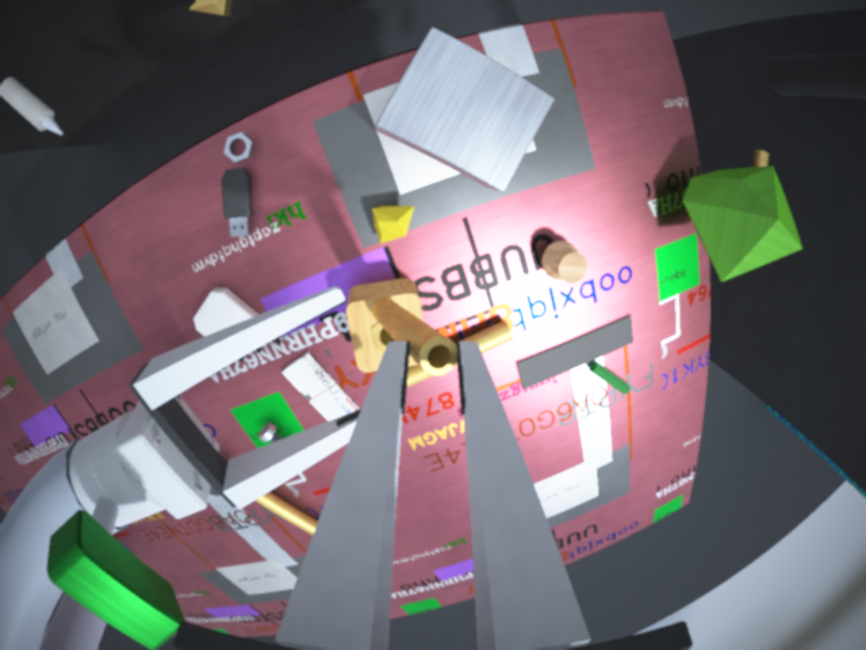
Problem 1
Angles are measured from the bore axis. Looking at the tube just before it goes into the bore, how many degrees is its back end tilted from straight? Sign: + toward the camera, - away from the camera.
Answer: +10°
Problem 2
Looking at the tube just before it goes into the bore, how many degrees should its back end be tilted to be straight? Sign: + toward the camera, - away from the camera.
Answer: -10°
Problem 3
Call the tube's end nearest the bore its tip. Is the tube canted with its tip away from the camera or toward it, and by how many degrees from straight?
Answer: Tip away from the camera, 10°
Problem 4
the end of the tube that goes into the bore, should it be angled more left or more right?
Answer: right
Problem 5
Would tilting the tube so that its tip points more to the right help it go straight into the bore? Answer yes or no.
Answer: yes
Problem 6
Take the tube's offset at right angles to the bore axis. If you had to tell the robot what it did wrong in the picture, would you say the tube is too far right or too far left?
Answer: I'd say it's too far left.
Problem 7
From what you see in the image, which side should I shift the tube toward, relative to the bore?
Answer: The right
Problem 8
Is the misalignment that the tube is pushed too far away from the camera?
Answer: No
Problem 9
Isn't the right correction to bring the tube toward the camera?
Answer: No
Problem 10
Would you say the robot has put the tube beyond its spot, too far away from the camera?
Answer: No
